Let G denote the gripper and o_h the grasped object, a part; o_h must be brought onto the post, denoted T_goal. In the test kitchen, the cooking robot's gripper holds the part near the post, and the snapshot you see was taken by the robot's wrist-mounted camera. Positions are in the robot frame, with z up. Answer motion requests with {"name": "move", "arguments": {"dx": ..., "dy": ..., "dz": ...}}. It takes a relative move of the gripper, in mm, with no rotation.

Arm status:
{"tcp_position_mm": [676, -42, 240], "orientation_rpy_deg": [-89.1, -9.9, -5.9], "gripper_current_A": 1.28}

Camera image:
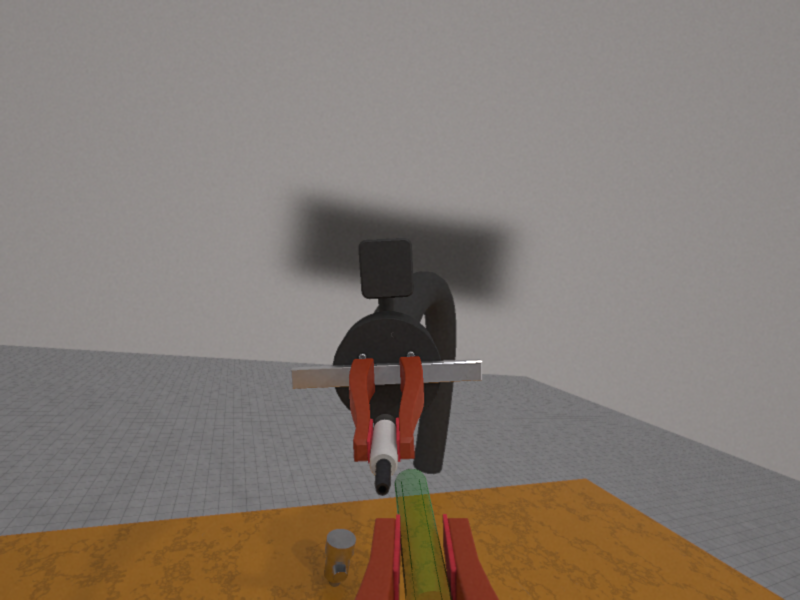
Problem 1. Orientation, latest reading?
[-89.1, -9.9, -5.9]
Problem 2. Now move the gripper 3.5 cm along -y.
{"name": "move", "arguments": {"dx": 0, "dy": -35, "dz": 0}}
